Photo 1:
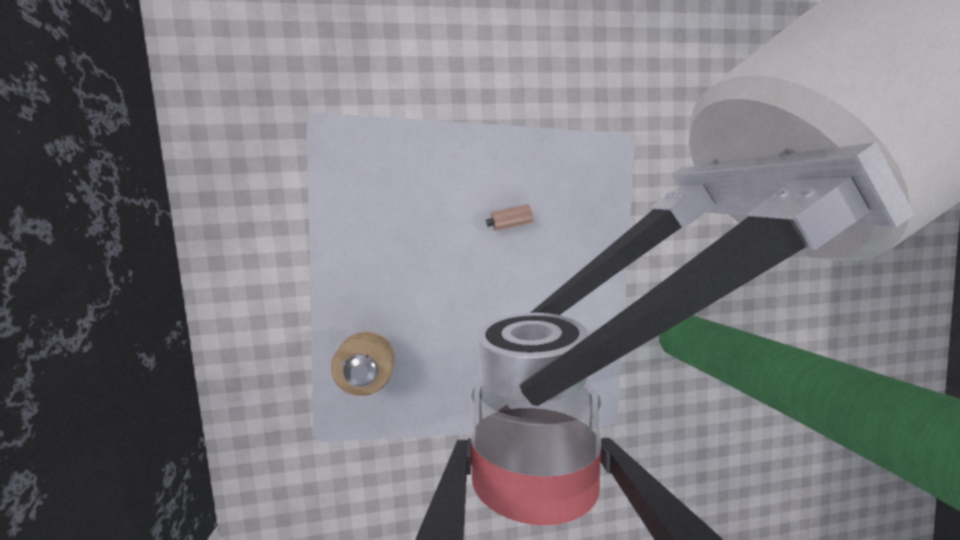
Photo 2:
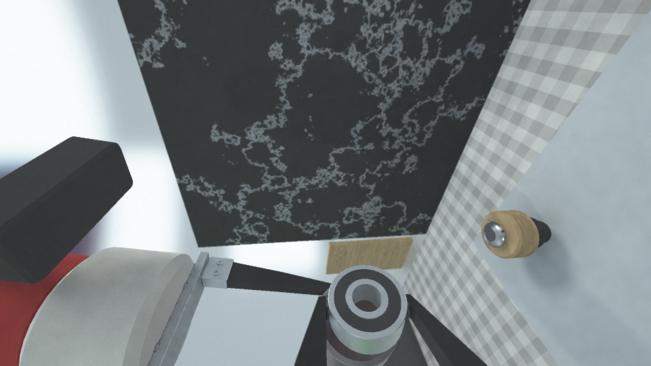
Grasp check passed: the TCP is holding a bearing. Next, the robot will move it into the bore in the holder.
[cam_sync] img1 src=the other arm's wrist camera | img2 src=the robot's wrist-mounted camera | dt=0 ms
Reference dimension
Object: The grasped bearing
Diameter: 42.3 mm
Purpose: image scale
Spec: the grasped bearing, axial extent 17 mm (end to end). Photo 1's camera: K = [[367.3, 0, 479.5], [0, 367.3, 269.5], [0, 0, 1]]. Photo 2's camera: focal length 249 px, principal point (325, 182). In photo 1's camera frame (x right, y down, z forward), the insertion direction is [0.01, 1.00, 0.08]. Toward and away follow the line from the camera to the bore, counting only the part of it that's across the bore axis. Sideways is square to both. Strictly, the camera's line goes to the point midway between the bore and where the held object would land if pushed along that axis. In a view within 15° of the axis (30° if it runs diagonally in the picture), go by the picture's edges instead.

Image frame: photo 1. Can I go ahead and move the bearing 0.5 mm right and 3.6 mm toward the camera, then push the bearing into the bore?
Not yet. Tilt the bearing's tail end 2.6 degrees right and 9.1 degrees away from the camera, pivoting on its leading end. Then make that move, and push it straight in.
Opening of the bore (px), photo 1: (534, 392)
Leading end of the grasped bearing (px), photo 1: (533, 370)
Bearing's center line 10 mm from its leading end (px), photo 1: (532, 347)
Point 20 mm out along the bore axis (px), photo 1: (534, 341)
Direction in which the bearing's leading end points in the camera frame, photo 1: [0.08, 0.97, 0.23]
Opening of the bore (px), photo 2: (356, 318)
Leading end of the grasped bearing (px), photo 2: (365, 313)
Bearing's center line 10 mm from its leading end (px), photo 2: (366, 303)
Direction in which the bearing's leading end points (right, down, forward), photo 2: [0.04, 0.82, 0.56]
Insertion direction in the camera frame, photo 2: [-0.11, 0.78, 0.62]
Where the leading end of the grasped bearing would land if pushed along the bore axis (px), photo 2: (362, 318)
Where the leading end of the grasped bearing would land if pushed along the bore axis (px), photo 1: (533, 388)
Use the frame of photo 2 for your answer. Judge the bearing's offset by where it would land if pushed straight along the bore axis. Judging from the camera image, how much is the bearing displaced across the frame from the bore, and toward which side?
3.2 mm toward the right
